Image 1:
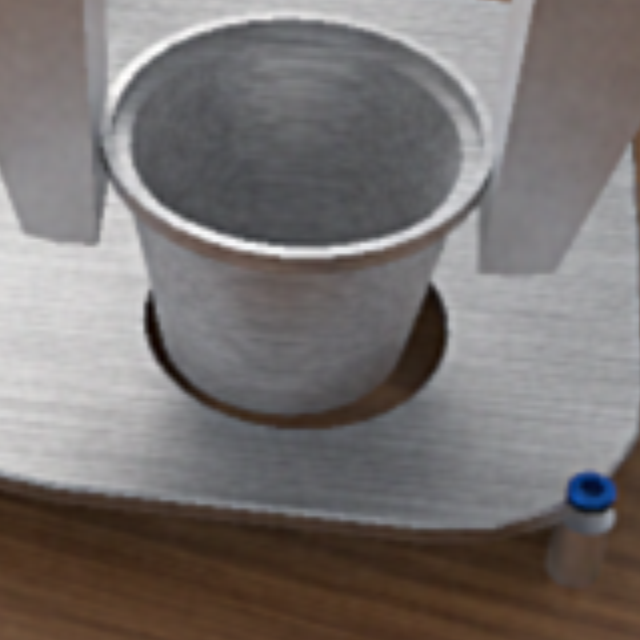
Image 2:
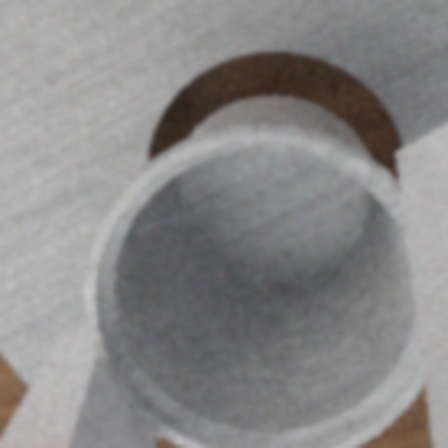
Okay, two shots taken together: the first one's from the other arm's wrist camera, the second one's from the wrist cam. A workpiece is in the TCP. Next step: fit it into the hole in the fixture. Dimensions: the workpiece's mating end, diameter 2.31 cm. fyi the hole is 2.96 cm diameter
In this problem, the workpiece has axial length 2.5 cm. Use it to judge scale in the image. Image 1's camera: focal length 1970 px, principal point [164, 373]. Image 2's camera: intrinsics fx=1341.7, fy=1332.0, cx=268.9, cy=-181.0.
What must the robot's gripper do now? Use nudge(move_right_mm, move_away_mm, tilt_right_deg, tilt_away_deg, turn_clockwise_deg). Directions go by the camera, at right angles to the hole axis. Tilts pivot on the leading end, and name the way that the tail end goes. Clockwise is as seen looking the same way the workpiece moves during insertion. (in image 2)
nudge(0.0, -2.0, 0, 0, 0)
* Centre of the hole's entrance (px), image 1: [295, 318]
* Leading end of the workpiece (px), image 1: [282, 327]
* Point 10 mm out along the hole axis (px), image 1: [301, 241]
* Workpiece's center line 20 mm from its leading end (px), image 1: [294, 166]
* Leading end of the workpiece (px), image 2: [274, 192]
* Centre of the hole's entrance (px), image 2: [276, 175]
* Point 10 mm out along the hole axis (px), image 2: [272, 215]
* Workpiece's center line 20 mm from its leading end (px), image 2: [266, 279]
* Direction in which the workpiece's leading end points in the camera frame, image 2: [0.04, -0.15, 0.99]
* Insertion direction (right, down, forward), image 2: [0.04, -0.15, 0.99]
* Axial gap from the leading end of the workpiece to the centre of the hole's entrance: 0.2 mm
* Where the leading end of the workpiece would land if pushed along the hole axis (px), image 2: [274, 192]
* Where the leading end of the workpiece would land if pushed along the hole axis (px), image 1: [282, 329]
